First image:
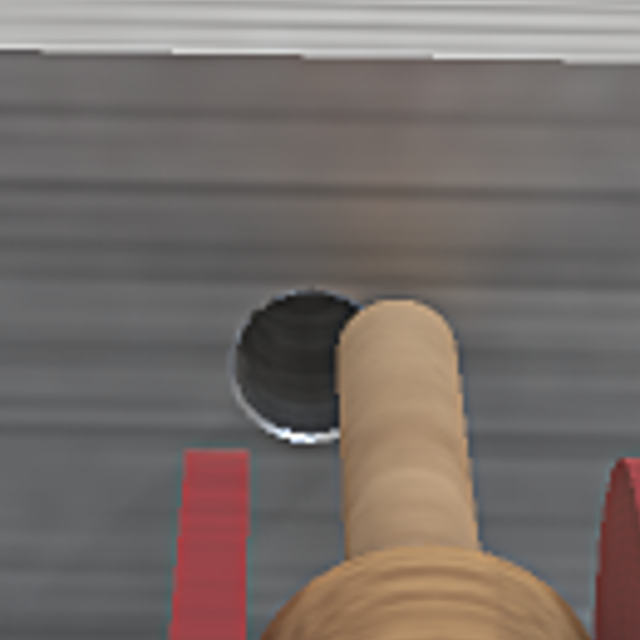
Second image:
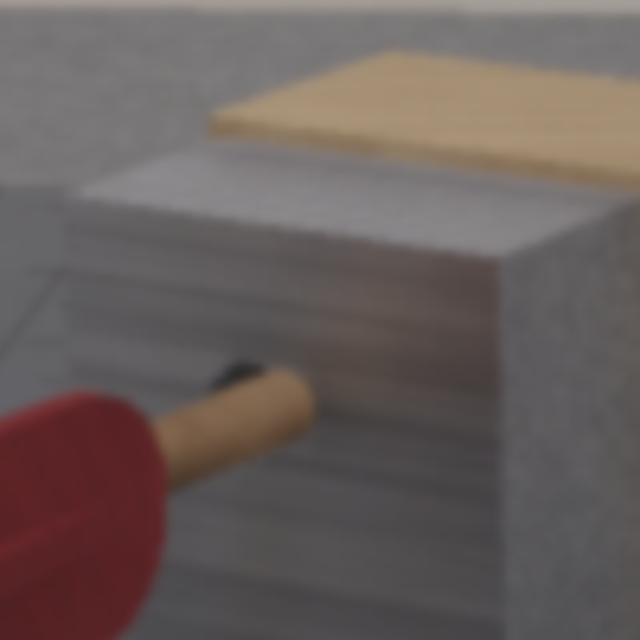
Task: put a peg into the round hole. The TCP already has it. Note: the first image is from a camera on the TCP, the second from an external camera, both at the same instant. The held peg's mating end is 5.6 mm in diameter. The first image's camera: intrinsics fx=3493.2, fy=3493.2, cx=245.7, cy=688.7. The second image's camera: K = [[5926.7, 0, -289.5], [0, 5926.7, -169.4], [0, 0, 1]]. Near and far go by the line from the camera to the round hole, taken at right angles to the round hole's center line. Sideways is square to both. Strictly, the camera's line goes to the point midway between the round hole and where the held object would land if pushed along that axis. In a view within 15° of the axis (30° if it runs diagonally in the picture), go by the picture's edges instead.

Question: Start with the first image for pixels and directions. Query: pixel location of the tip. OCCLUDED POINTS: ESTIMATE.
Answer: (396, 355)

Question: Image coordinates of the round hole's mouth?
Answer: (310, 366)

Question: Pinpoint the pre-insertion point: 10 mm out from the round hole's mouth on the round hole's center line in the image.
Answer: (312, 452)

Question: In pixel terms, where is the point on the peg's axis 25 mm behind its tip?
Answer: (415, 591)

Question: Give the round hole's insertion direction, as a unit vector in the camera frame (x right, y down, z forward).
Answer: [0.01, -0.47, 0.88]

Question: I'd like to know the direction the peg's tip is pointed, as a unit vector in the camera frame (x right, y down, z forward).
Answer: [0.01, -0.47, 0.88]

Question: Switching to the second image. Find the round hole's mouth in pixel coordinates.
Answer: (249, 408)

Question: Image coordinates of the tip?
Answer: (284, 405)

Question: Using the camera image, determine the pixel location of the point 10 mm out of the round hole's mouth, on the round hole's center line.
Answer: (176, 439)

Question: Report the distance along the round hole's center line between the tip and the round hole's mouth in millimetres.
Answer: 1 mm

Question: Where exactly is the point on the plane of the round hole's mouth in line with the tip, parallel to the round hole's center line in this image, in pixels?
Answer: (291, 402)

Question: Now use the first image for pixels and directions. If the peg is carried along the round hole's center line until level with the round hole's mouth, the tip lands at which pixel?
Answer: (395, 346)

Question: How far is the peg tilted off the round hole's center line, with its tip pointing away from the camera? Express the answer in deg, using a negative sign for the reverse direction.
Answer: 0

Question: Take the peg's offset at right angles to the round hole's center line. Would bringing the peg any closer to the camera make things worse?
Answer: Yes

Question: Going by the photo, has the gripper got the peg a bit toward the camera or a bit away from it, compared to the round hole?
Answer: A bit toward the camera, 1 mm.

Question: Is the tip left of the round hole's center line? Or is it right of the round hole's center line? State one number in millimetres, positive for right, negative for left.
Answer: +4
